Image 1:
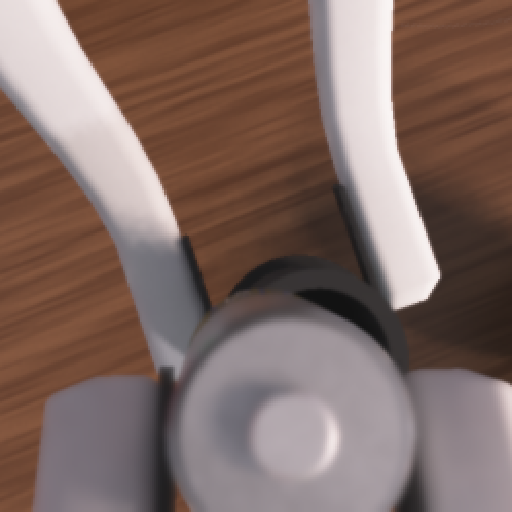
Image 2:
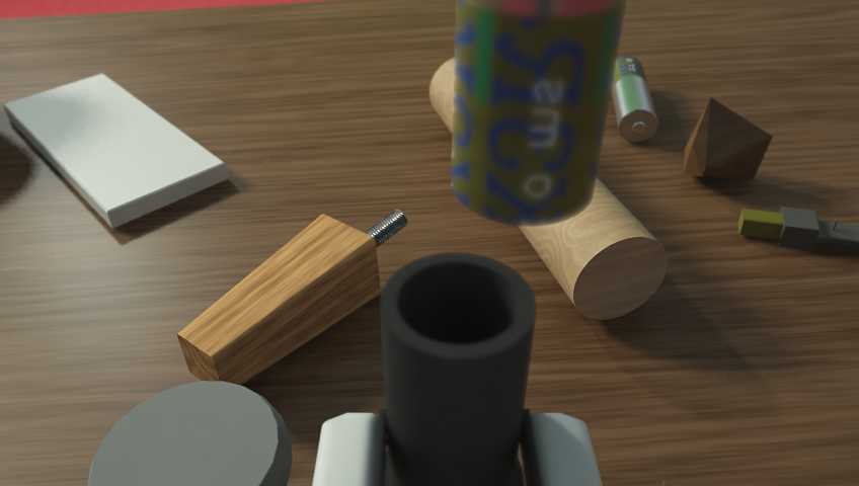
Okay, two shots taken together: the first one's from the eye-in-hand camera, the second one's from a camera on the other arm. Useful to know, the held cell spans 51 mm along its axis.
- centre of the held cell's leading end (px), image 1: (263, 367)
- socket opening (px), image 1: (319, 360)
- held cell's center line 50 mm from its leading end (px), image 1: (291, 433)
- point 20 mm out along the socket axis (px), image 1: (335, 375)
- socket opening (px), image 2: (457, 300)
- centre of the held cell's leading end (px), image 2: (521, 187)
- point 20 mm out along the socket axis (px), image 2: (463, 156)
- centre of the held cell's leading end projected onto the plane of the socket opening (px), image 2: (509, 315)
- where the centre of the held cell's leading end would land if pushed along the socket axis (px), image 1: (258, 354)
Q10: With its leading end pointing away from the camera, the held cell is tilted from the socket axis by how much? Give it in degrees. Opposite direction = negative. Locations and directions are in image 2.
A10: 0
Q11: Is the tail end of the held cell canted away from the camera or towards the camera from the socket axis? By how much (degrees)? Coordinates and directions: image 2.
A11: 0°
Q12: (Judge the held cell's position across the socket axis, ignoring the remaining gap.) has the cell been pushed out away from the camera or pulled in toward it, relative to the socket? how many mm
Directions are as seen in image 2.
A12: pulled in toward the camera, 1.9 mm
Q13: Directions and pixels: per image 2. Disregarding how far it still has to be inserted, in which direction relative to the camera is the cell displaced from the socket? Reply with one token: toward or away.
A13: toward
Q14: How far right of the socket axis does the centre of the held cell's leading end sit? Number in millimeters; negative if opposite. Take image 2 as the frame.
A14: 6.1
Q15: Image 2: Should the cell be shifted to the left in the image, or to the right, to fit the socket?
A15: It should be shifted to the left.
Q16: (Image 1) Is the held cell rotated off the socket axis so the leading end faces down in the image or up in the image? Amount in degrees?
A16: 0°
